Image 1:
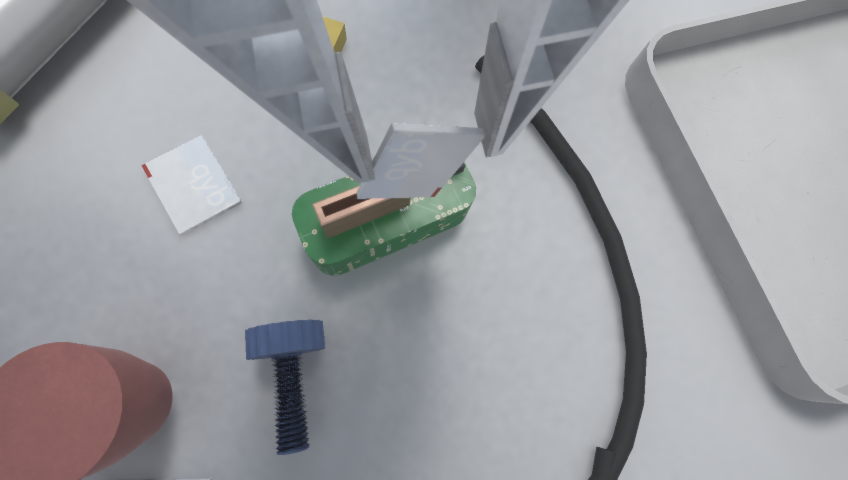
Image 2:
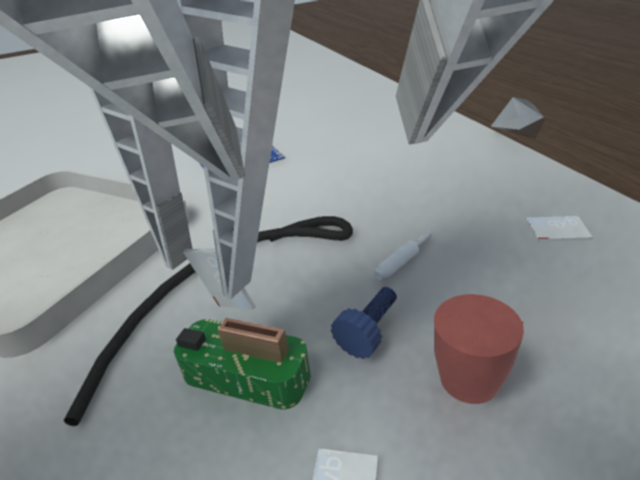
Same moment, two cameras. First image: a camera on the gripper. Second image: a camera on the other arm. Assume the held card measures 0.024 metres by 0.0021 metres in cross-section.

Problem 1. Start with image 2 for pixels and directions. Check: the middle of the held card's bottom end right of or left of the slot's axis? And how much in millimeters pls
3.6 mm left
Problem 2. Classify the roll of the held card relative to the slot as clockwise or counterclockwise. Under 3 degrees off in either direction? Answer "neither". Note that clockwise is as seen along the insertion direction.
clockwise
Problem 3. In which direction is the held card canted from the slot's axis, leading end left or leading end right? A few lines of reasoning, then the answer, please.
Leading end at (236, 306)
30 mm back along its center line: (203, 253)
If it were straight, that would be at (223, 253)
The difference has a component of 20.1 px left
At about 2.46 px/mm, that's 20.1 / 2.46 = 8.2 mm
Its top leans asin(8.2 / 30) = 16° that way, so its leading end points right
Answer: right
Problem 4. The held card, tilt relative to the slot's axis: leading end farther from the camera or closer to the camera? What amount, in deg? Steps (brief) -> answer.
If it were straight, the held card would be seen about 49° from end-on
It's seen about 62° from end-on
Its top leans 62 - 49 = 13° farther from the camera, so its leading end points closer to the camera
Answer: 13 degrees closer
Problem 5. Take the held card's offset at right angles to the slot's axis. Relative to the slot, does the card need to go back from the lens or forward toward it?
Forward toward the lens, 9.9 mm.
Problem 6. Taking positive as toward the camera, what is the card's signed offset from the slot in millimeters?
-9.9 mm
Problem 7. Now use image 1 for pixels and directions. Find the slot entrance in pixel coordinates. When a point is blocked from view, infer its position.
(362, 196)
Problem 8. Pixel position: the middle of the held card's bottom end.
(396, 195)
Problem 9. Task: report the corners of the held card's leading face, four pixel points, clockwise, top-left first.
(356, 192), (432, 191), (434, 197), (357, 199)
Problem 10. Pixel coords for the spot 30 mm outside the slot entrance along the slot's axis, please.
(354, 149)
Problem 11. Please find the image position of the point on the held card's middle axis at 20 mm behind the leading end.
(422, 157)
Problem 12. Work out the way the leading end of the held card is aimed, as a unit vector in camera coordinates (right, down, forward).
[-0.37, 0.39, 0.84]
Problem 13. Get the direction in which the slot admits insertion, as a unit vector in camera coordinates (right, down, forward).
[-0.07, 0.27, 0.96]
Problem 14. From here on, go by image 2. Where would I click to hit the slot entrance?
(250, 328)
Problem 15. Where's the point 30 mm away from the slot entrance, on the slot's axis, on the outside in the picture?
(238, 276)
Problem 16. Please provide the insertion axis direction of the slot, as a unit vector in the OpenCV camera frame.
[0.09, 0.81, 0.58]
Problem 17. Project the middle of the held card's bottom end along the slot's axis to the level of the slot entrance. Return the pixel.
(239, 316)
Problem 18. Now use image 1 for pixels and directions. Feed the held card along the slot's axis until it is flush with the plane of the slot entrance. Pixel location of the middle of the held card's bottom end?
(396, 202)
